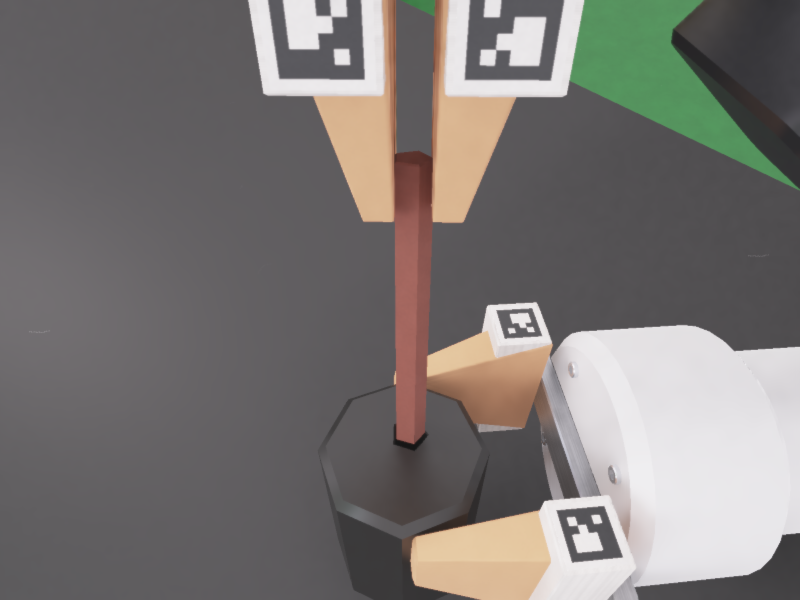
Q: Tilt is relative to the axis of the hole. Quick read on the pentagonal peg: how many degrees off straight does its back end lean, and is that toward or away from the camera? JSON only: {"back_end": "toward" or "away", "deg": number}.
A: {"back_end": "away", "deg": 10.2}
